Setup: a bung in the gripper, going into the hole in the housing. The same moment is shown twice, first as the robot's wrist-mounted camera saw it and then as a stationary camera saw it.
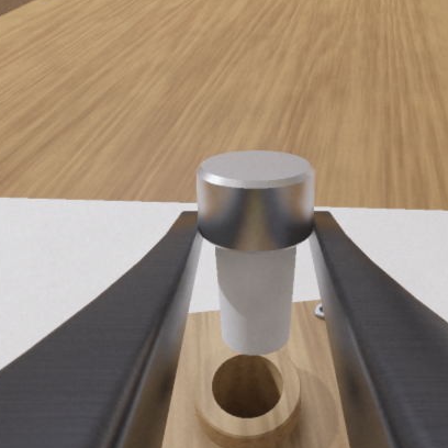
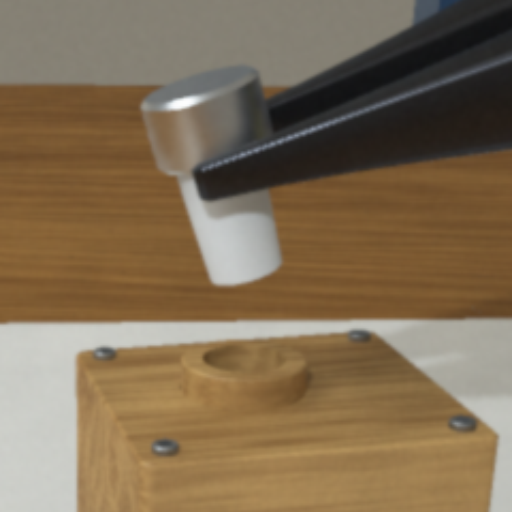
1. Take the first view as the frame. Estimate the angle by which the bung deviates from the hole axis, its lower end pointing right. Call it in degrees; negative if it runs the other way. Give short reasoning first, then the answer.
Lower end at (255, 333)
30 mm back along its center line: (255, 196)
If it were straight, that would be at (255, 220)
The difference has a component of 1.6 px right
At about 5.52 px/mm, that's 1.6 / 5.52 = 0.3 mm
Its back end leans asin(0.3 / 30) = 1° that way, so its lower end points left
Final answer: -1
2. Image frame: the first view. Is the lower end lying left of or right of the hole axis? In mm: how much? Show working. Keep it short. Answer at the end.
Lower end at (255, 333), hole at (247, 384)
Gap along the axis ≈ 17.2 mm
Pushed straight in, it lands at (256, 384)
Its miss has a component of 8.6 px right
Scale that way ≈ 4.44 px/mm
Offset = 8.6 / 4.44 = 1.9 mm
Final answer: 1.9 mm right
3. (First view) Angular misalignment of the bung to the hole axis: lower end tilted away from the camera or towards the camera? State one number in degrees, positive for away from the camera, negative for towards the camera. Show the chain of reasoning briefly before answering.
If it were straight, the bung would be seen about 39° from end-on
It's seen about 55° from end-on
Its back end leans 55 - 39 = 16° away from the camera, so its lower end points towards the camera
Final answer: -16
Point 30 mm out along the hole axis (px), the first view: (245, 290)
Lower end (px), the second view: (246, 270)
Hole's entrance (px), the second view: (244, 358)
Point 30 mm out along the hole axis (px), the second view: (251, 206)
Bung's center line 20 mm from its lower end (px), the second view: (220, 170)
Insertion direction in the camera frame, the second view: [0.02, 0.91, 0.41]
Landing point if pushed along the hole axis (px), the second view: (242, 355)
